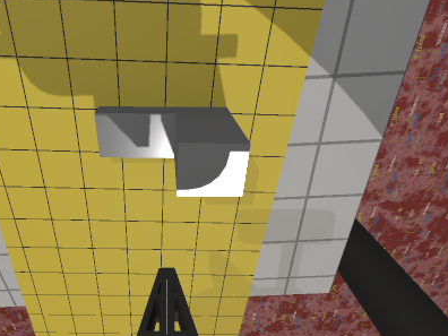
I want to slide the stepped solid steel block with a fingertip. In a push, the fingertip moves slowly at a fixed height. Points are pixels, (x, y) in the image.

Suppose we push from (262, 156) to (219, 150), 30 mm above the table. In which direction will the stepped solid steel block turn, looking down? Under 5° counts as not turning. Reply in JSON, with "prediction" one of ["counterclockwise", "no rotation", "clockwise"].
{"prediction": "no rotation"}
